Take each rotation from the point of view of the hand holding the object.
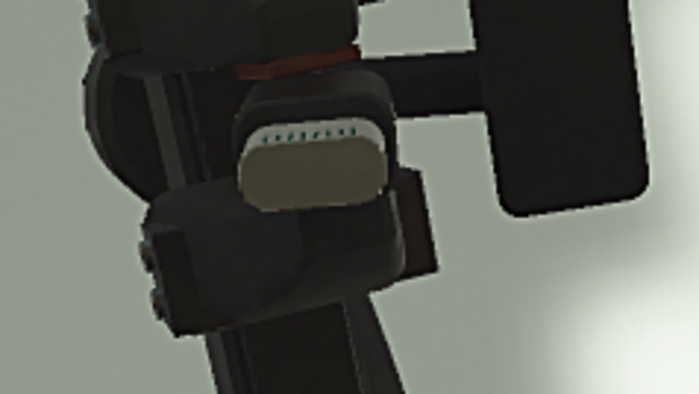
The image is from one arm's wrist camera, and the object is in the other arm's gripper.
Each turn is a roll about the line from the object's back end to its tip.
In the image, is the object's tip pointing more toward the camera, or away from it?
Toward
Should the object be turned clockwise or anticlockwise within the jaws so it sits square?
Clockwise
